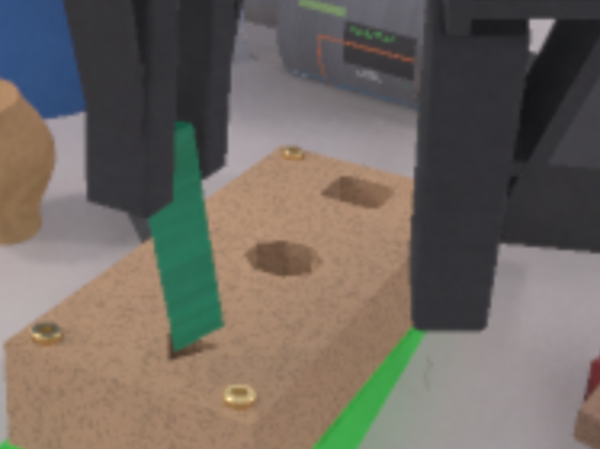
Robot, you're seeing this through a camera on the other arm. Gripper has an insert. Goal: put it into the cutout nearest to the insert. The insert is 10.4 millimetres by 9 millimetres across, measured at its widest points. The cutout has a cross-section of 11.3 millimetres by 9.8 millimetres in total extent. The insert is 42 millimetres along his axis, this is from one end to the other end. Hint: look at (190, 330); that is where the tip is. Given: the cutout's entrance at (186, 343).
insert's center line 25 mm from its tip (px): (170, 216)
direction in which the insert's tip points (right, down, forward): [0.06, 0.74, 0.67]
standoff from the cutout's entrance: 7 mm
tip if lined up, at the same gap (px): (188, 309)
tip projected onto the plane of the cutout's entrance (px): (189, 365)
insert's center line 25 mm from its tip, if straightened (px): (196, 202)

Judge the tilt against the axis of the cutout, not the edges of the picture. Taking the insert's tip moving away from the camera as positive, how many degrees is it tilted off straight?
10.7°

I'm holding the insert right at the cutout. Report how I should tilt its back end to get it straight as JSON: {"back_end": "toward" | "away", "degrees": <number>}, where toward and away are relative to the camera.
{"back_end": "away", "degrees": 10.7}

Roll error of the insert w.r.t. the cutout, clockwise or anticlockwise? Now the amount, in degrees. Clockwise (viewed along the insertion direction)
0.0 deg

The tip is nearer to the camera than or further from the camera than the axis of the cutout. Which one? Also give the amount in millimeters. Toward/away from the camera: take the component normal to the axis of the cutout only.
nearer, 8 mm

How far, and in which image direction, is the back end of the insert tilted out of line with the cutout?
9.5° to the left
